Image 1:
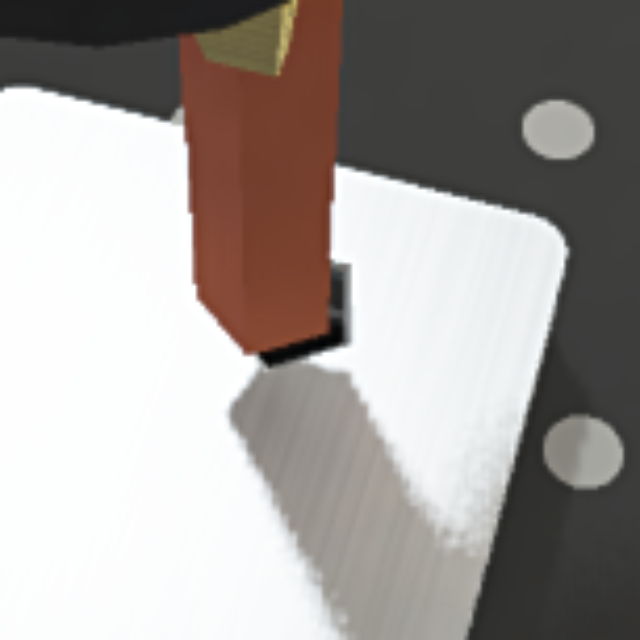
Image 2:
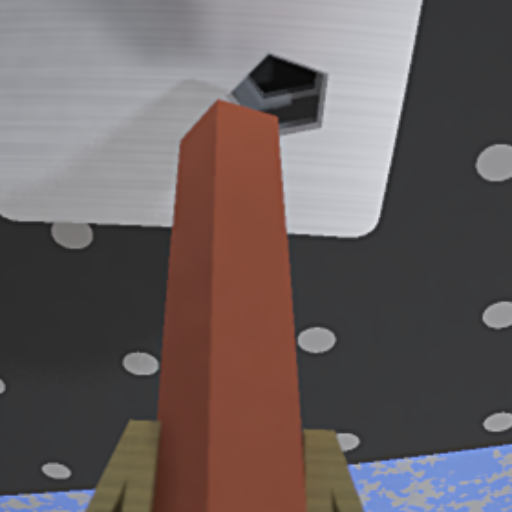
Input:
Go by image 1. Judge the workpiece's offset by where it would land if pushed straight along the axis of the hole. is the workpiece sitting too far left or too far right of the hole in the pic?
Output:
too far left

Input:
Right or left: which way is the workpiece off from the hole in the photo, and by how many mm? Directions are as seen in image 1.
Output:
Left, 3.0 mm

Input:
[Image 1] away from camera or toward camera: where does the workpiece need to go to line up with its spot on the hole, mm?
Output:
away from camera, 8.4 mm

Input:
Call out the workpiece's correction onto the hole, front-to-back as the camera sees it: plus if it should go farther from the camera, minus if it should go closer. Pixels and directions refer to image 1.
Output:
+8.4 mm

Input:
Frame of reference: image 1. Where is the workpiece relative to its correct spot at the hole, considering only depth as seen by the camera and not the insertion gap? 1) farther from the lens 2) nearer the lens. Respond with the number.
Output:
2

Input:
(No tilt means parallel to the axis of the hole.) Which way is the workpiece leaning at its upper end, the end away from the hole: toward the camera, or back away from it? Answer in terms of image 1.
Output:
Back away from it

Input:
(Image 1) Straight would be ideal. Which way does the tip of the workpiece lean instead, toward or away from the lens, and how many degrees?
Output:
Toward the lens, 2°
